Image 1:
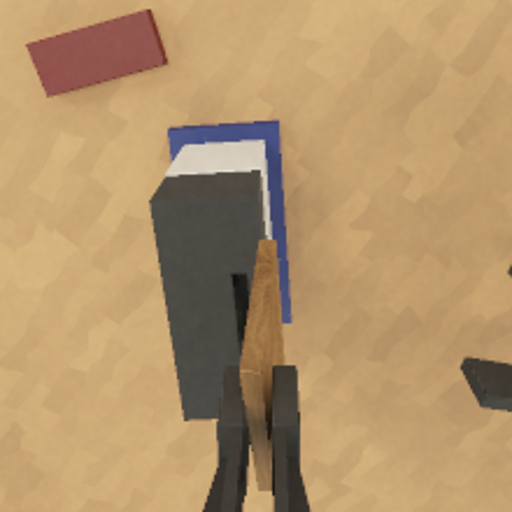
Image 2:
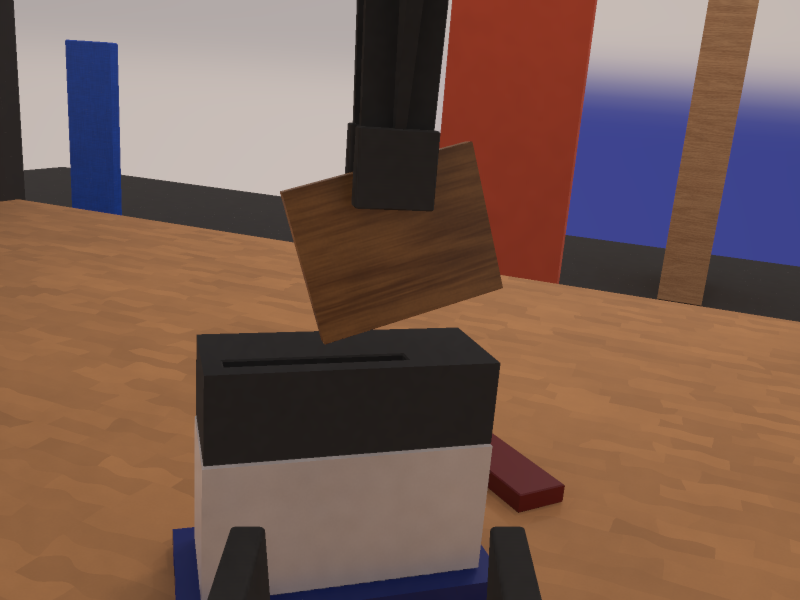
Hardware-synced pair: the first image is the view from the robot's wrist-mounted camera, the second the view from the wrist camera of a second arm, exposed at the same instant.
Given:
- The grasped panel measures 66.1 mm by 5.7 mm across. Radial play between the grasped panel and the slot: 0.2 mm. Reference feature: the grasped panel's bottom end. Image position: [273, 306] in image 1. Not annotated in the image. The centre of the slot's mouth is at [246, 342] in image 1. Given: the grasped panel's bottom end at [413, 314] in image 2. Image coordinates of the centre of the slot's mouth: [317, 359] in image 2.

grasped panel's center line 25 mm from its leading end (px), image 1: [267, 362]
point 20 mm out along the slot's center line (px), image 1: [243, 372]
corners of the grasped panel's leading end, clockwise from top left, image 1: [259, 239], [276, 239], [284, 360], [271, 360]
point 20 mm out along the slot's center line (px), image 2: [320, 306]
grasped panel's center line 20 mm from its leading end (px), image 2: [400, 259]
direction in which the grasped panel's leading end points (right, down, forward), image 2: [0.23, 0.94, 0.26]
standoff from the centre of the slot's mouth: 21.0 mm
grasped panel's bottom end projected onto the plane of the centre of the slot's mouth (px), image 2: [409, 370]
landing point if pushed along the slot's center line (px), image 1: [273, 279]

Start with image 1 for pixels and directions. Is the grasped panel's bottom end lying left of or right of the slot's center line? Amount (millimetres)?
10.1 mm right

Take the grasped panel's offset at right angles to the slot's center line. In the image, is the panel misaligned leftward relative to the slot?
No

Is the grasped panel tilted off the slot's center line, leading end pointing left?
no

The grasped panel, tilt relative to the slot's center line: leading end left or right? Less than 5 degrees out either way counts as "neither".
neither

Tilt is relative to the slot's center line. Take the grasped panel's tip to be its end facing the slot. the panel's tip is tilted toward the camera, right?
yes

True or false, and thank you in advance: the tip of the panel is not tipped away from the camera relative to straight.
True

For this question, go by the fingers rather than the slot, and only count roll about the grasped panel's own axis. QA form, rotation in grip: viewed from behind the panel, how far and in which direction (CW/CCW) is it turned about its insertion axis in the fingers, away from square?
3° CCW

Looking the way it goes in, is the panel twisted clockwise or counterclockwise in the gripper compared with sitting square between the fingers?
It's twisted counterclockwise in the gripper.

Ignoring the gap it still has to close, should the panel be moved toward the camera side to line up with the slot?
No

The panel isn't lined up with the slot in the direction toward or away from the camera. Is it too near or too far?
Too near

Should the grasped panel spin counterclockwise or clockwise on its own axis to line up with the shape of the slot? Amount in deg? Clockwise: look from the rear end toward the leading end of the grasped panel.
1 degree counterclockwise
